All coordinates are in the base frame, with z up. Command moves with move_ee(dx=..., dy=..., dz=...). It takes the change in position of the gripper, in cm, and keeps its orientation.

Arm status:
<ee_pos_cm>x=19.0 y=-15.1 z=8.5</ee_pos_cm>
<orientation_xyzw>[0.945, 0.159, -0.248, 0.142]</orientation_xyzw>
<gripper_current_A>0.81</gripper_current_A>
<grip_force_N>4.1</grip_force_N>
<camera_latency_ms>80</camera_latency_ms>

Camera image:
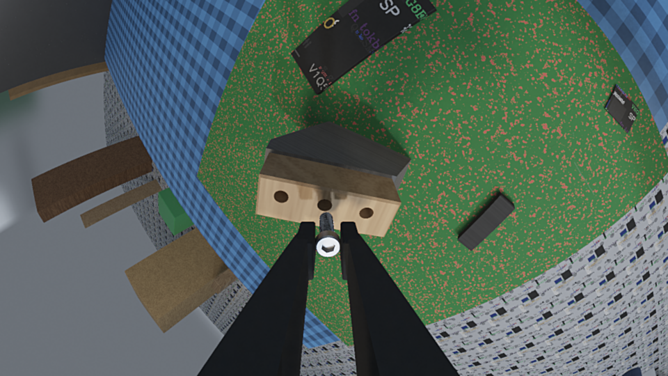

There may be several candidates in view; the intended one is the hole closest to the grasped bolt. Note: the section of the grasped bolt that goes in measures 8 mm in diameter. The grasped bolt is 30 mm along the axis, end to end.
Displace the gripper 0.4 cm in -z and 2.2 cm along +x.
move_ee(dx=2.2, dy=0.0, dz=-0.4)
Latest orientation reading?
[0.945, 0.159, -0.248, 0.142]
